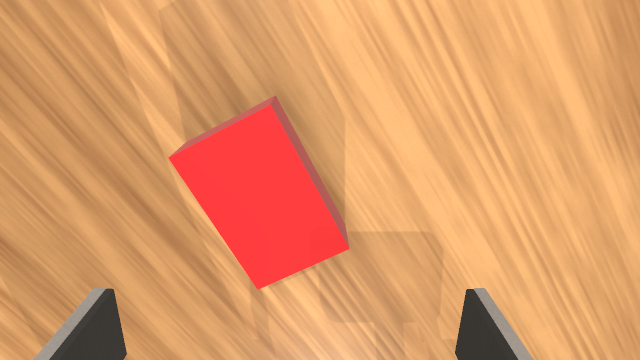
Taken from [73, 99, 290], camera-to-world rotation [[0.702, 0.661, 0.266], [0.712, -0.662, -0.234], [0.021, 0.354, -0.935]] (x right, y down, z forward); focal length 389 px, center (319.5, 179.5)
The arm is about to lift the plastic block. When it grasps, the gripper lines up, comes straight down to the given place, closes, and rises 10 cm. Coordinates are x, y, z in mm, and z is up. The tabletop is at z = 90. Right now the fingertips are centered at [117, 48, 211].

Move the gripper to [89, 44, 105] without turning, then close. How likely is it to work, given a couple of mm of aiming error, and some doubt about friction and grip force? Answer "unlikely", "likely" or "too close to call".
likely

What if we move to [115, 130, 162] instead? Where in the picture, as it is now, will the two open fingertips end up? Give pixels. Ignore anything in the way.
[339, 58] and [602, 62]

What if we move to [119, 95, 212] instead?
[254, 204] and [632, 207]

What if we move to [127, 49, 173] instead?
[196, 258] and [439, 259]
